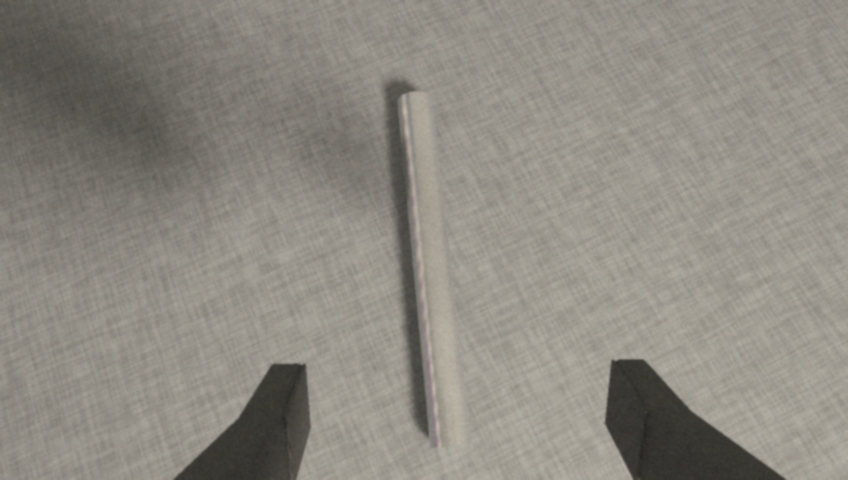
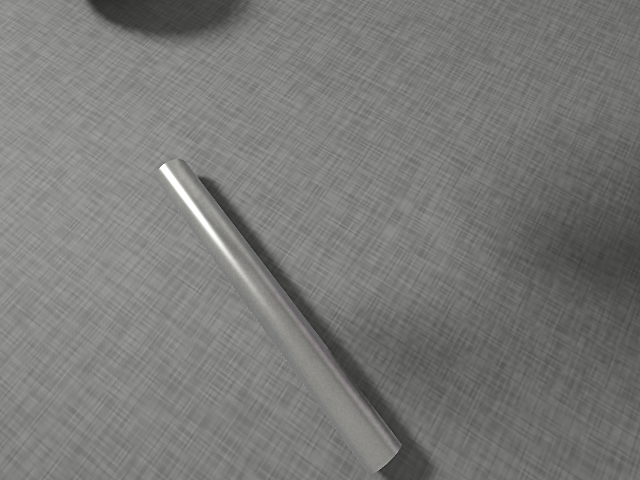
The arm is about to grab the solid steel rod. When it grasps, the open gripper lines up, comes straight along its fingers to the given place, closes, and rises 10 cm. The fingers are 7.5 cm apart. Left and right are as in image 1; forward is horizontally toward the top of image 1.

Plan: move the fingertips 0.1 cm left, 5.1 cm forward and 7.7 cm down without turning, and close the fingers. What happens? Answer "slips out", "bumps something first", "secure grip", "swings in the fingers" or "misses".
misses

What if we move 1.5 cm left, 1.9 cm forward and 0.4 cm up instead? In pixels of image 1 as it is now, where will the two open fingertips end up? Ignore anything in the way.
(249, 318) and (544, 315)

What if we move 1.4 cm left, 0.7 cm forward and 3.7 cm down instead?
(287, 377) and (525, 374)

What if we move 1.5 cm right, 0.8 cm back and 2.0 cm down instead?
(373, 428) and (641, 424)

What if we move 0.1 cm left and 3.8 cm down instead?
(328, 400) and (567, 397)

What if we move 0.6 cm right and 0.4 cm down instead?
(336, 396) and (627, 392)

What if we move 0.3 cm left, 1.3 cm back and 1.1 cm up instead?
(285, 451) and (615, 447)

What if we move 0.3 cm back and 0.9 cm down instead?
(314, 408) and (597, 405)
